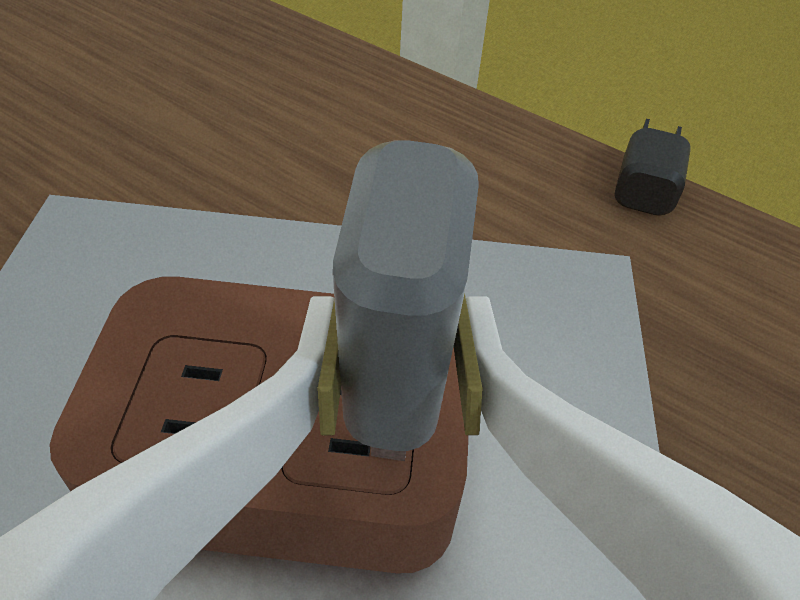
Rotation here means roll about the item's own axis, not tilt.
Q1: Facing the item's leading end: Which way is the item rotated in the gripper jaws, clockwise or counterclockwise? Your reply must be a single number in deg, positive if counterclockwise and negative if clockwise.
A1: 8
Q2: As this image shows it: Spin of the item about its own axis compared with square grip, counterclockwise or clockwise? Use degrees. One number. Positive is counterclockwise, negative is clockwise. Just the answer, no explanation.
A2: -8
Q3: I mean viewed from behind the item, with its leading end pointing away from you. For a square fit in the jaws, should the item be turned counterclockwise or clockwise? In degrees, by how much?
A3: counterclockwise, 8 degrees
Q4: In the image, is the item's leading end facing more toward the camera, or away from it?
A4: away
